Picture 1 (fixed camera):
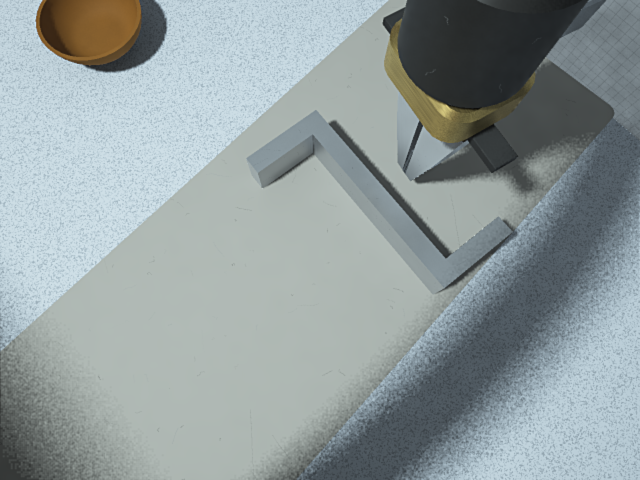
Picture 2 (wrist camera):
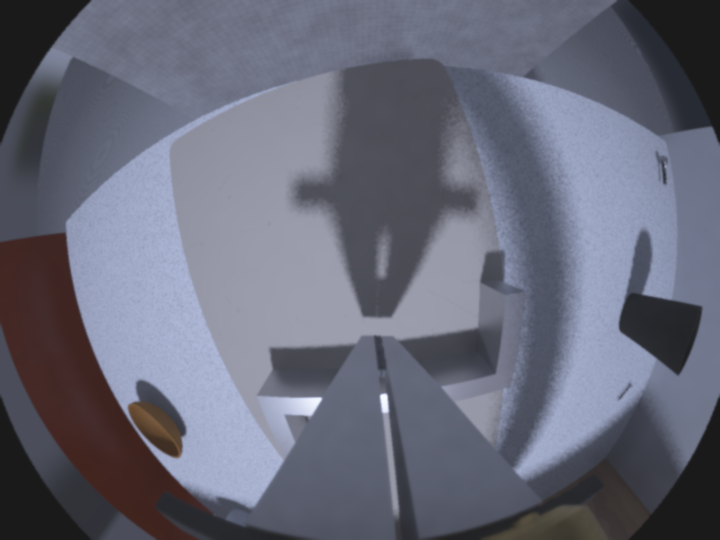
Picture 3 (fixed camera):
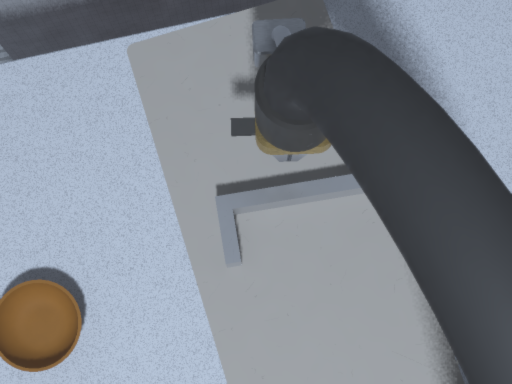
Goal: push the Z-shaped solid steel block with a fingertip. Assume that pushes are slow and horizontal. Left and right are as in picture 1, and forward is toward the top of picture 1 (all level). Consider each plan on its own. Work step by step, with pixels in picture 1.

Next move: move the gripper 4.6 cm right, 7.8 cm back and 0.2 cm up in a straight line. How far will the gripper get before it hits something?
Path of the gripper's tip: (406, 171) to (474, 270)
Height above the table: 1.5 cm to 1.7 cm
After 5.9 cm, a finger hits the Z-shaped solid steel block at (469, 240).
Answer: About 5.9 cm

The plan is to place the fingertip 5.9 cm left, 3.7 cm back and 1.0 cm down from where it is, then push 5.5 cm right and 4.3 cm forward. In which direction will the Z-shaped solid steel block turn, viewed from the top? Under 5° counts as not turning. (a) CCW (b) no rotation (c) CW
Center of mass: (374, 201)
Path: (329, 220) to (398, 169)
Looking along the push, its line passes 1.1 cm left of the center of mass.
Pushing on the left turns it clockwise.
Answer: c
